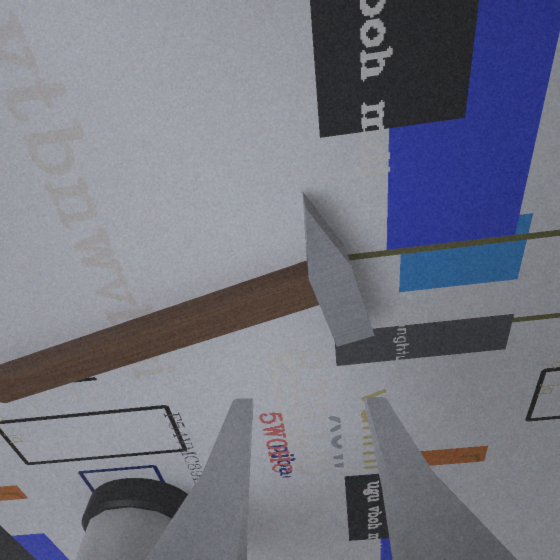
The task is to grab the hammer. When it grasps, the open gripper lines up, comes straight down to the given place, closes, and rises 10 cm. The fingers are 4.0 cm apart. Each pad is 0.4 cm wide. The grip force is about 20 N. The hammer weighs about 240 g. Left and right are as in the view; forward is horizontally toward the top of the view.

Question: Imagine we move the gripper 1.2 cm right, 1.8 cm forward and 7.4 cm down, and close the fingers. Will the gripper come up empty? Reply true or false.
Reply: false
